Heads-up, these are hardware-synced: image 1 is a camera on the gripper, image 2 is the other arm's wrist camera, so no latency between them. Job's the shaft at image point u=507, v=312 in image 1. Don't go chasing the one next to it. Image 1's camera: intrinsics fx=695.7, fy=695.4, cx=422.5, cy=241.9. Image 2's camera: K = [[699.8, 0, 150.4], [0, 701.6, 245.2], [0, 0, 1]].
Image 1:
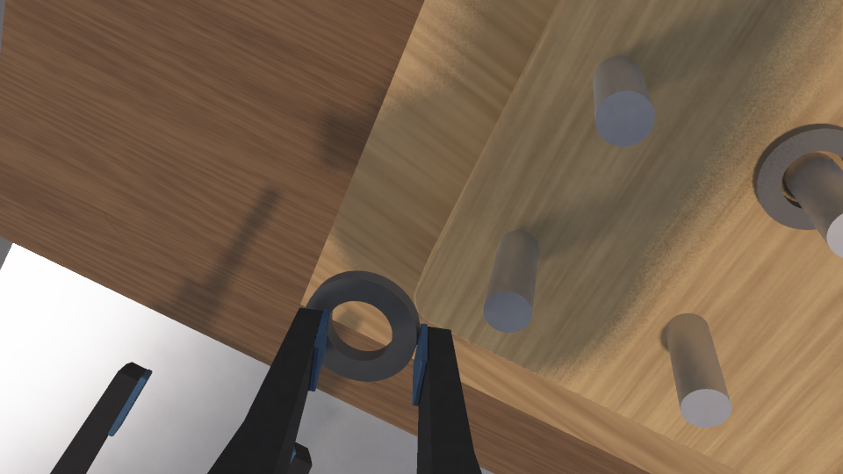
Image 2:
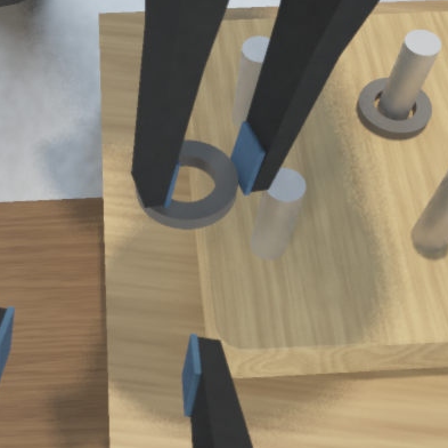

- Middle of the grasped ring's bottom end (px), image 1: (364, 322)
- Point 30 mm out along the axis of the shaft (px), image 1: (492, 394)
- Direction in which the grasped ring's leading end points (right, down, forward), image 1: [0.19, -0.38, 0.91]
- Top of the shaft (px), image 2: (285, 184)
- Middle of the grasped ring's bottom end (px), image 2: (186, 188)
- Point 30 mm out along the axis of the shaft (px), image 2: (306, 111)
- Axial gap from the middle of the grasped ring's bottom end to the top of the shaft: 14 mm
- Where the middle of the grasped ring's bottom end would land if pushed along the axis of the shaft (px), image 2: (183, 219)
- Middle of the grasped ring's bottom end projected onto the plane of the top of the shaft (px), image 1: (380, 289)
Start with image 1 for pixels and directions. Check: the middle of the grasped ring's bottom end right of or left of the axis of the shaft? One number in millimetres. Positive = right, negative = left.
-30
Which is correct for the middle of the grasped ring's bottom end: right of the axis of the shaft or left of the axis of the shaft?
Left
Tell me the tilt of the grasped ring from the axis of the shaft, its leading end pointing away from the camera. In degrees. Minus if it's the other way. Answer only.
4
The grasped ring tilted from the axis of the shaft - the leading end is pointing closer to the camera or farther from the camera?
Farther
